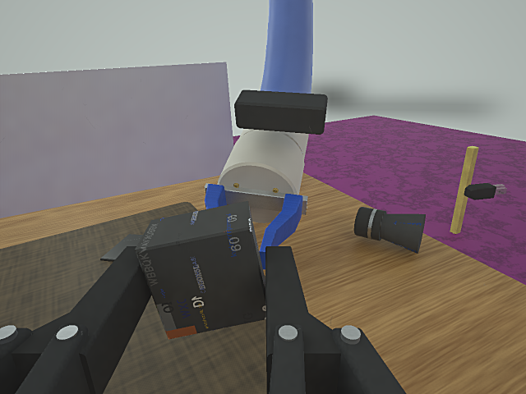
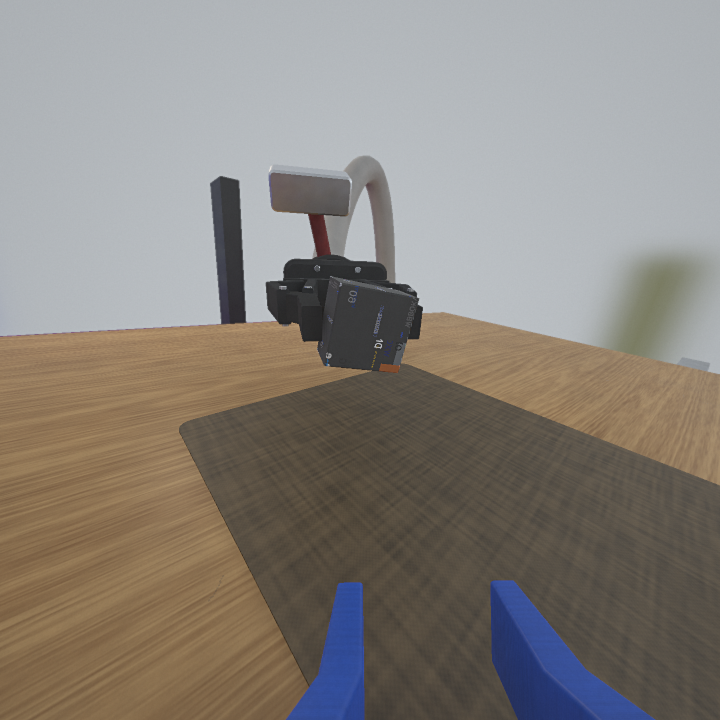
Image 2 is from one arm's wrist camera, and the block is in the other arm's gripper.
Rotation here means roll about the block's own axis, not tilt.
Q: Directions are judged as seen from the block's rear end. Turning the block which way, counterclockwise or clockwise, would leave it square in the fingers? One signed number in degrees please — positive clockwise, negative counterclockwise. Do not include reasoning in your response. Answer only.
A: 10
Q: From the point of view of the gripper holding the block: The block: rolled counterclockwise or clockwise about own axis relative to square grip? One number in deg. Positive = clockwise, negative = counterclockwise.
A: -10
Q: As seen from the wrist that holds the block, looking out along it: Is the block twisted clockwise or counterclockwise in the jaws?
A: Counterclockwise
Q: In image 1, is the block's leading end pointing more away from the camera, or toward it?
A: Away
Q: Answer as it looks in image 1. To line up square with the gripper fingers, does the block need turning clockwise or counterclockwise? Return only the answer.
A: Clockwise
